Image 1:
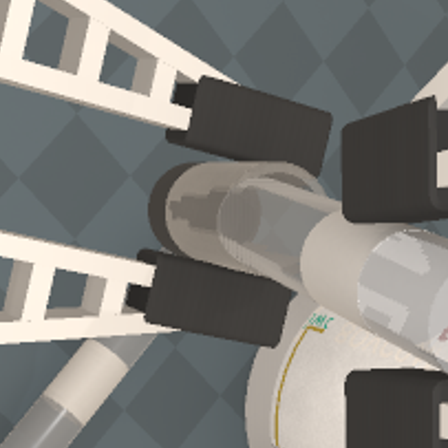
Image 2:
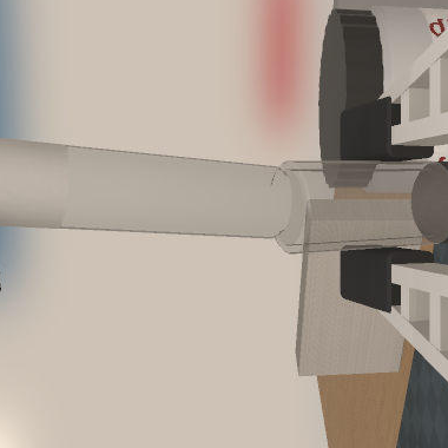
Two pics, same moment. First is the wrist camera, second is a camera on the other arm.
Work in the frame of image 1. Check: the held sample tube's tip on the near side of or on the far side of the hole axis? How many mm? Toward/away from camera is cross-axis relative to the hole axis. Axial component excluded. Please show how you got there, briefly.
Image 1: tip at (257, 220), hole at (278, 220)
Image 2: tip at (278, 202), hole at (286, 207)
Let g be the gap along the axis, d the offset away from image 1's camera, and s the offset downward in image 1
s ≈ 0.4 mm
In image 1 it looks -2.7 mm out along the axis: 0.33 g + 0.95 d = -2.7
In image 2 it looks 1.3 mm out along the axis: 0.9 g + 0.43 d + 0.04 s = 1.3
Solving: g = 3.3 mm, d = -4.0 mm
=> 4.0 mm to the near side

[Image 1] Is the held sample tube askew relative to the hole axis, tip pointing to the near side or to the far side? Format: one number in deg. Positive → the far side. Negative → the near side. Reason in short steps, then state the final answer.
If it were straight, the held sample tube would be seen about 18° from end-on
It's seen about 20° from end-on
Its tail end leans 20 - 18 = 2° to the far side, so its tip points to the near side
=> -2

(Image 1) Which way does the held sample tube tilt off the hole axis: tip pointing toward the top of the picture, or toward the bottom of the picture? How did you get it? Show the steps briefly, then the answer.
Tip at (257, 220)
50 mm back along its center line: (418, 291)
If it were straight, that would be at (418, 240)
The difference has a component of 50.8 px toward the bottom of the picture
At about 10.31 px/mm, that's 50.8 / 10.31 = 4.9 mm
Its tail end leans asin(4.9 / 50) = 6° that way, so its tip points toward the top of the picture
=> Up
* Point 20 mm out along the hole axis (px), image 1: (332, 226)
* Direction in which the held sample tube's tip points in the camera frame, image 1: [-0.39, -0.21, 0.89]
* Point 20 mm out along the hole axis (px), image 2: (167, 211)
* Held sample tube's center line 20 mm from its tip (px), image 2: (151, 193)
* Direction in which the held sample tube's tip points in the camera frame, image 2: [0.87, 0.07, 0.49]
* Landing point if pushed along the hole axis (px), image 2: (297, 202)
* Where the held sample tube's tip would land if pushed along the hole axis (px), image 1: (249, 219)
